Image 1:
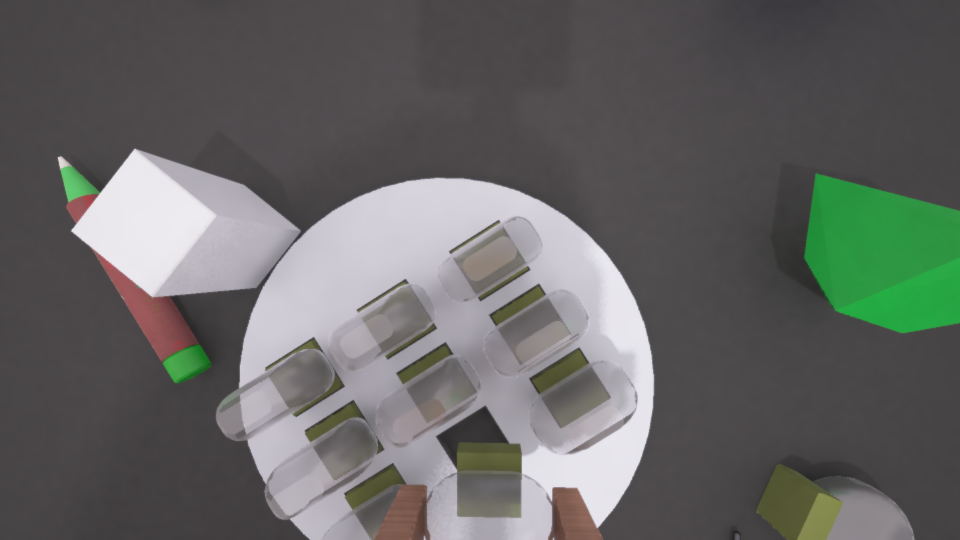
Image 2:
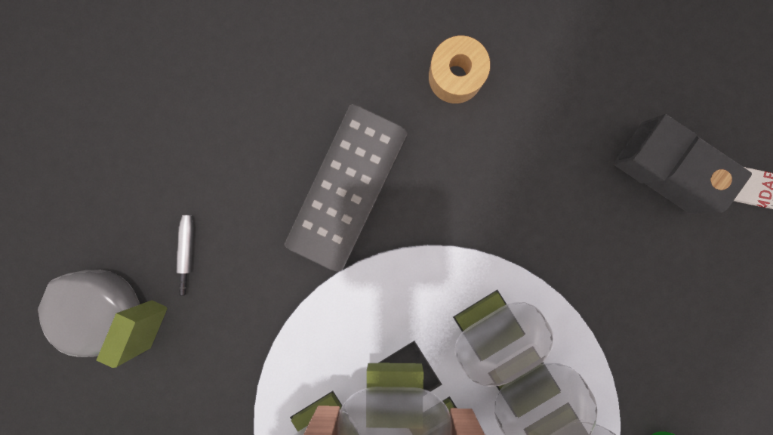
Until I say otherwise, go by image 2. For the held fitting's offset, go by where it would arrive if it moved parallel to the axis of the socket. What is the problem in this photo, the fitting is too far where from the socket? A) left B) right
A

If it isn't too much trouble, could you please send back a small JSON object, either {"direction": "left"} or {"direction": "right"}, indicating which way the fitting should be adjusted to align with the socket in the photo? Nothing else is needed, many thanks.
{"direction": "right"}

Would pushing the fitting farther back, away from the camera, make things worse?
No

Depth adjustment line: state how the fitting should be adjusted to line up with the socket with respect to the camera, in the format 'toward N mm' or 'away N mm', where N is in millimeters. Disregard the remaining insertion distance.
away 3 mm

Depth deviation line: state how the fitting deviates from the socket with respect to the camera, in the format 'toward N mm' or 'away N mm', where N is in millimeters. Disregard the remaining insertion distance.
toward 3 mm

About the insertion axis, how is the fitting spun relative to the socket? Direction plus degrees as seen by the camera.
CW 32°

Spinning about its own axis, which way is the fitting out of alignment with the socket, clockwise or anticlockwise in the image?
It's out clockwise.

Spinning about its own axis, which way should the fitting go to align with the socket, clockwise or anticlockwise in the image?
It should go anticlockwise.
